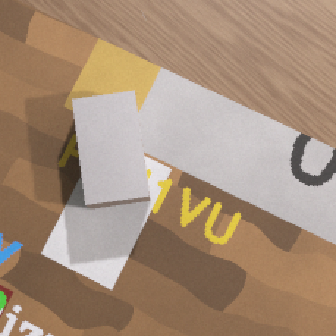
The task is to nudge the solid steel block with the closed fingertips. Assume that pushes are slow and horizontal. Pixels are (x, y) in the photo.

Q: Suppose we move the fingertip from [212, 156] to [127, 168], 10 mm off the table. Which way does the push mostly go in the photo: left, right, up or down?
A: left

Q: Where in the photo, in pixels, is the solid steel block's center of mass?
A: [112, 151]

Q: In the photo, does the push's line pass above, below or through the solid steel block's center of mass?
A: Below it

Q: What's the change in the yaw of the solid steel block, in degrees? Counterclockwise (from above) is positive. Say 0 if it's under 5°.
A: -28
